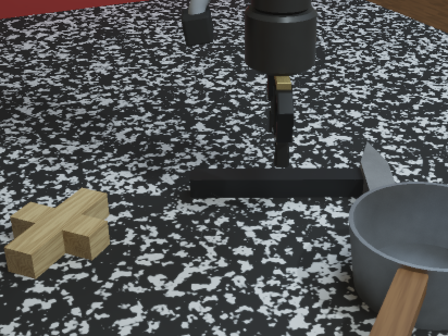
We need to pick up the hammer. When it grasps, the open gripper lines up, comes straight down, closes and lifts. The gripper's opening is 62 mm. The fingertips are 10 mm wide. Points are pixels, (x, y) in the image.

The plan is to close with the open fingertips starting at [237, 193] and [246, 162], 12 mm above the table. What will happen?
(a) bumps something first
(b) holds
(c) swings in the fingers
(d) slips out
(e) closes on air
c
